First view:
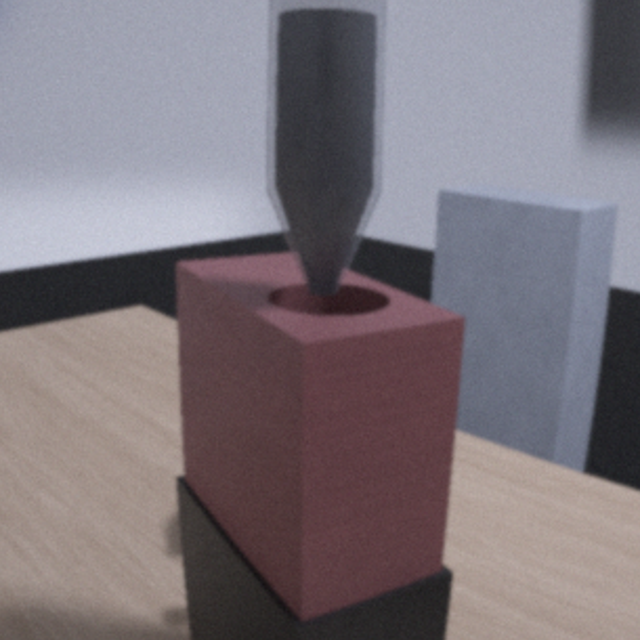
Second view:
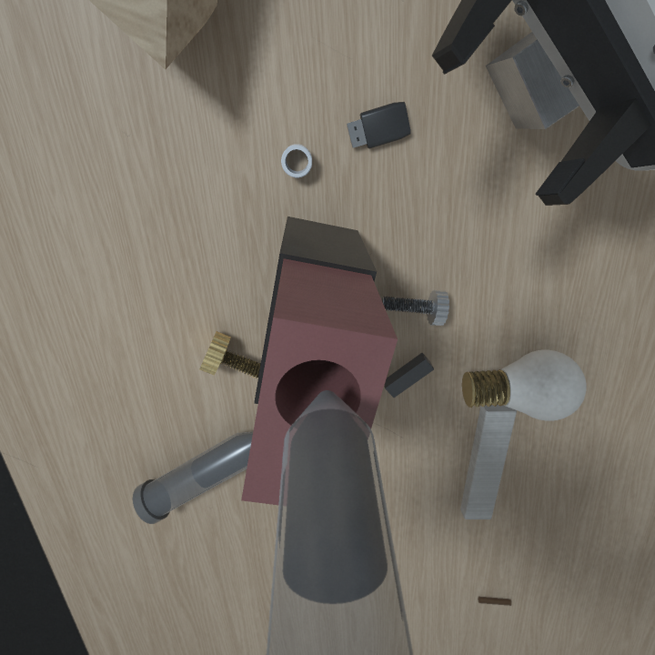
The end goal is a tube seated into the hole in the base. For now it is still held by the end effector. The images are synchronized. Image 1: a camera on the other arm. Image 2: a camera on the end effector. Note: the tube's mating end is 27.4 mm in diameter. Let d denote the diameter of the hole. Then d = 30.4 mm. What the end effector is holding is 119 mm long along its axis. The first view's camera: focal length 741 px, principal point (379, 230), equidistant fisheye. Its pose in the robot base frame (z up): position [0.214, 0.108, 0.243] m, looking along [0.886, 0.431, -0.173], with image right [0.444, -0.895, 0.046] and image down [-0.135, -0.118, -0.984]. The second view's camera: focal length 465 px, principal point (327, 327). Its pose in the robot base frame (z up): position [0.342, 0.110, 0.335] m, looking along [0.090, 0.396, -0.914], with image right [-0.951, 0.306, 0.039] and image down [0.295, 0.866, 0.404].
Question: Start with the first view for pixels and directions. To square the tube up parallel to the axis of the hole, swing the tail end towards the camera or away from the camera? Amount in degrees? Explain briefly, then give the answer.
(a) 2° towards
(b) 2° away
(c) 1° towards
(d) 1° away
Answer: If it were straight, the tube would be seen about 75° from end-on
It's seen about 77° from end-on
Its tail end leans 77 - 75 = 2° away from the camera, so its tip points towards the camera
Answer: a
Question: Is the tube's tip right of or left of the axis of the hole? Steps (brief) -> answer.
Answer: Tip at (322, 292), hole at (329, 298)
Gap along the axis ≈ 2.2 mm
Pushed straight in, it lands at (322, 301)
Its miss has a component of 6.3 px left
Scale that way ≈ 4.11 px/mm
Offset = 6.3 / 4.11 = 1.5 mm
Answer: Left
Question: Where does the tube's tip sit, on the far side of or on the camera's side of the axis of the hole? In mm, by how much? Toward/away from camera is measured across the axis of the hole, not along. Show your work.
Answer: The first view: tip at (322, 292), hole at (329, 298)
The second view: tip at (327, 398), hole at (318, 397)
Let g be the gap along the axis, d the offset away from the first view's camera, and s the offset to the right in the first view
s ≈ -1.5 mm
In the first view it looks 1.4 mm out along the axis: 0.96 g + 0.26 d = 1.4
In the second view it looks 3.1 mm across the axis (right is positive): -0.69 d - 0.72 s = 3.1
Solving: g = 2.3 mm, d = -2.9 mm
Answer: Camera's side, 2.9 mm
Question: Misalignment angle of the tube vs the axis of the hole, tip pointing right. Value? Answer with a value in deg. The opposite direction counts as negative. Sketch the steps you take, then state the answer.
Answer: Tip at (322, 292)
50 mm back along its center line: (325, 82)
If it were straight, that would be at (330, 82)
The difference has a component of 4.7 px left
At about 4.29 px/mm, that's 4.7 / 4.29 = 1.1 mm
Its tail end leans asin(1.1 / 50) = 1° that way, so its tip points right
Answer: 1
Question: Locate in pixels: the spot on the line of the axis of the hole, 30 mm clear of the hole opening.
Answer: (333, 176)
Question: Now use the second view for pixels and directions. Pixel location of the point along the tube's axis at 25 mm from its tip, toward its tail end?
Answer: (329, 446)
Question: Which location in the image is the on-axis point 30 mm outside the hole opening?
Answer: (320, 453)
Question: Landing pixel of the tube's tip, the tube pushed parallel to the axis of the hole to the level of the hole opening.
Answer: (326, 395)
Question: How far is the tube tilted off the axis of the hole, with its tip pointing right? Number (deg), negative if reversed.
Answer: 1
